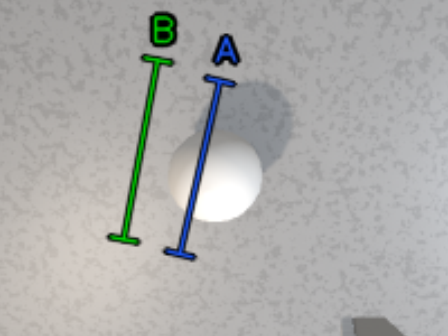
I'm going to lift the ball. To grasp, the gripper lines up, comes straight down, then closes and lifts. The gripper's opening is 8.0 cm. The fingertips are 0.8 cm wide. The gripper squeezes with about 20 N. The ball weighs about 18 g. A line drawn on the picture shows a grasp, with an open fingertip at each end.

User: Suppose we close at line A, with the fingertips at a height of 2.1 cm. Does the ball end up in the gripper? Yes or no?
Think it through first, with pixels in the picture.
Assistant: Open fingertips: (179, 254) and (219, 81)
Way in: clear.
The fingers overlap it by 1.7 cm from their tips.
Width at the pads: 3.7 cm
Once gripped, the pads press on it about 15° from head-on.
Weight: about 18 g
Center of mass: (215, 175), 0.7 cm horizontally from the middle of where it's gripped
The pads can hold that.
Answer: Yes
